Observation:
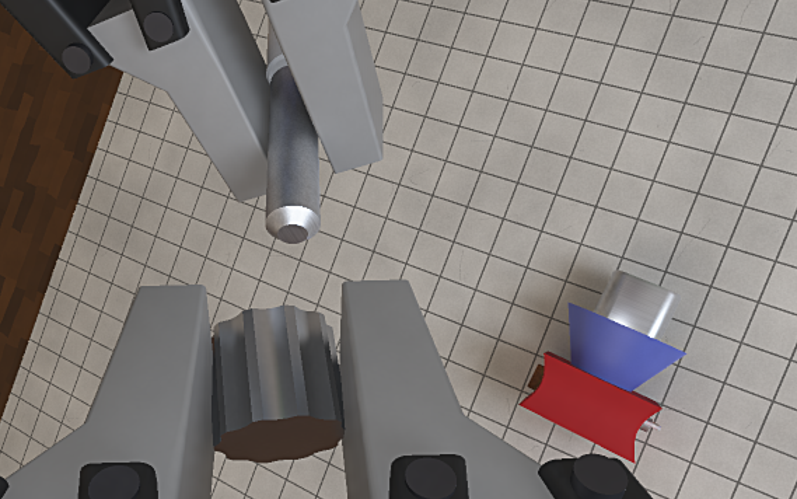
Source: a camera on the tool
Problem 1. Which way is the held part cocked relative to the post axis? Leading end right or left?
Left

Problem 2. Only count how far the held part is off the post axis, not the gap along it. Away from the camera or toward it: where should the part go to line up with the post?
Toward it

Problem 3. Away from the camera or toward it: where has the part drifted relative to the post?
Away from it

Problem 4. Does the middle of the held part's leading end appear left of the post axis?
Yes

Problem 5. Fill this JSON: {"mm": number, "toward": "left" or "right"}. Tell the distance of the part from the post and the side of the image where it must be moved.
{"mm": 3.1, "toward": "right"}

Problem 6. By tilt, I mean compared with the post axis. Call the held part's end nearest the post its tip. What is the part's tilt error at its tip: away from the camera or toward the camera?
The tip is off by 5° toward the camera.

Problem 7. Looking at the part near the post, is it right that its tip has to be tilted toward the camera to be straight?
No

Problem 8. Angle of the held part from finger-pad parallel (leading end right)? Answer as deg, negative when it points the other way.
-5
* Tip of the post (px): (292, 234)
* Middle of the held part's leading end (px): (270, 336)
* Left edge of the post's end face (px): (277, 233)
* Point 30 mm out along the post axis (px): (291, 410)
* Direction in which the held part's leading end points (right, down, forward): [-0.11, -0.84, 0.53]
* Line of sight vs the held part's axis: 63 degrees
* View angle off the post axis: 50 degrees
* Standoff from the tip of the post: 16.2 mm
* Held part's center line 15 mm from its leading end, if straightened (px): (267, 432)
